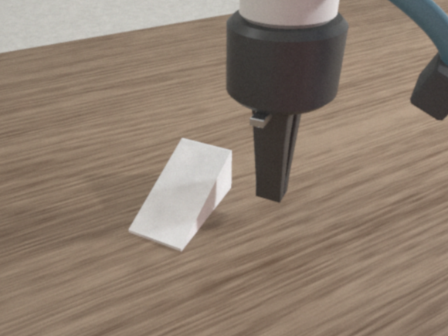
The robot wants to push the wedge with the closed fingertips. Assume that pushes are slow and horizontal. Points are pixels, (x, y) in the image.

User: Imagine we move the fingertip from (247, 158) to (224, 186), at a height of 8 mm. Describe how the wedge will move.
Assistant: It slides, and turns clockwise by about 15° (seen from above).
